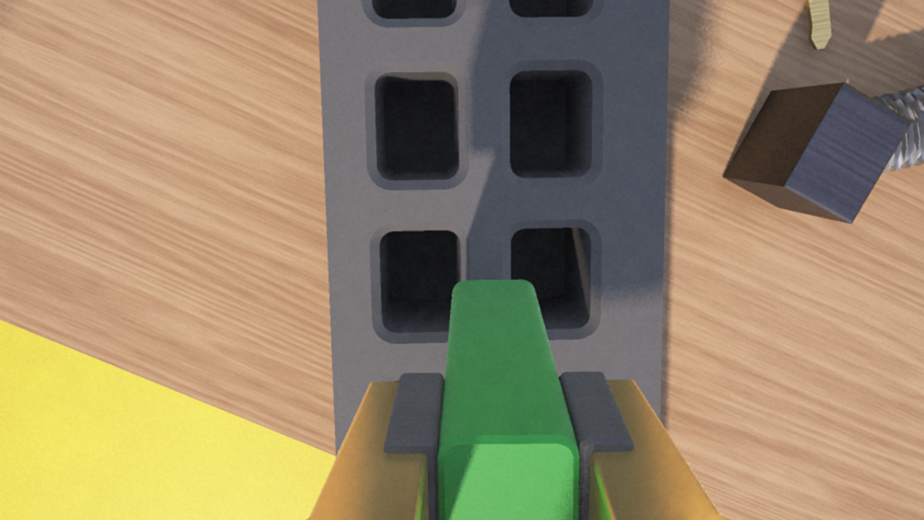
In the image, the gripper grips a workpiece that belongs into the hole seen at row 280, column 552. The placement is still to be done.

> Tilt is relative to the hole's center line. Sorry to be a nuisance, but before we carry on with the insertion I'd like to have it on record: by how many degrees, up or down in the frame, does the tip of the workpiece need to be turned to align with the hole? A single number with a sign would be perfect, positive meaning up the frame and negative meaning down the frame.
-4°
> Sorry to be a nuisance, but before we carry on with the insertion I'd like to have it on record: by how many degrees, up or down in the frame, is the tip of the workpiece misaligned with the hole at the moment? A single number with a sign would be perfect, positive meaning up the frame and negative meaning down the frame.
+4°
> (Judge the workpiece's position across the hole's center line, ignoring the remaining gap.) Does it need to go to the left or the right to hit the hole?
right
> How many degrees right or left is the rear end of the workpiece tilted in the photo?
3° left.
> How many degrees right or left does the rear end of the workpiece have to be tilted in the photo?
3° right.
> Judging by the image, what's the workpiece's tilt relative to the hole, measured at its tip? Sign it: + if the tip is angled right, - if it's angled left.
3°
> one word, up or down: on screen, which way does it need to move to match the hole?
up
